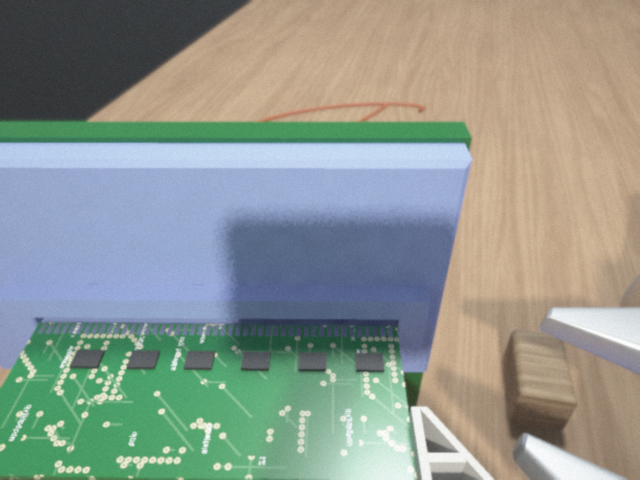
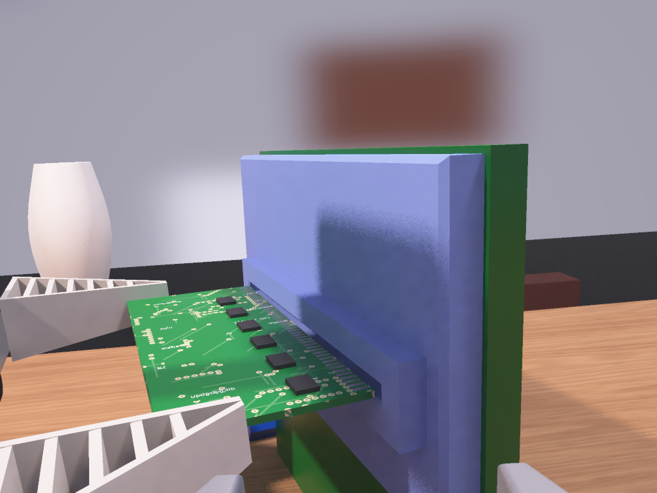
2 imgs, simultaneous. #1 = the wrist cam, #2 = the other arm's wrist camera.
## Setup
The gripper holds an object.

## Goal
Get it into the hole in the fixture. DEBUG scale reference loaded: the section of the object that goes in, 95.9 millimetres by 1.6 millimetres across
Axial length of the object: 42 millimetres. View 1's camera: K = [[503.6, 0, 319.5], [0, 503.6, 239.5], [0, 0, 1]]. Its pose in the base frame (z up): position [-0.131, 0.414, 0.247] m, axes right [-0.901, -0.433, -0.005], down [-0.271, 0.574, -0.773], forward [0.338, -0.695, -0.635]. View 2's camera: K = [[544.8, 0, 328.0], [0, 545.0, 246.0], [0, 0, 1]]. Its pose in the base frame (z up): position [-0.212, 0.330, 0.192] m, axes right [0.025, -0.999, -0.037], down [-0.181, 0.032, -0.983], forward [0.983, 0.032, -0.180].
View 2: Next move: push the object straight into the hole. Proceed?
Yes. It's lined up and straight, so guide it straight in.
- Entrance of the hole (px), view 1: (216, 324)
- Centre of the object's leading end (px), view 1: (217, 325)
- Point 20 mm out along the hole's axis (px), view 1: (201, 388)
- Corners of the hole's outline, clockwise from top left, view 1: (35, 318), (397, 320), (395, 329), (40, 327)
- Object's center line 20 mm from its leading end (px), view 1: (202, 389)
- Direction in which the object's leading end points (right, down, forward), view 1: [0.02, -0.63, 0.78]
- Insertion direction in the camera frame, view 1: [0.01, -0.63, 0.77]
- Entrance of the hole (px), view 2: (295, 324)
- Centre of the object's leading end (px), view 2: (294, 325)
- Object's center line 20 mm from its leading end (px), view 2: (223, 337)
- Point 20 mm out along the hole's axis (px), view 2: (224, 337)
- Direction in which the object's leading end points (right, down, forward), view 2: [0.92, -0.10, 0.38]
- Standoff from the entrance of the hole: 0.5 mm
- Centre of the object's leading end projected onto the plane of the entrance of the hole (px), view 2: (296, 325)
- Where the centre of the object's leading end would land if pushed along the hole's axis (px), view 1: (217, 324)
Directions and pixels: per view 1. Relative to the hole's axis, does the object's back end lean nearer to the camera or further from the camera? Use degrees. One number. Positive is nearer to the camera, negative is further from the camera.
0
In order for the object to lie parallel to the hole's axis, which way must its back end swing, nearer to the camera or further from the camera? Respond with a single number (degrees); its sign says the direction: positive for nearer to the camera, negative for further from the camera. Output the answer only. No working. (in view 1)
0
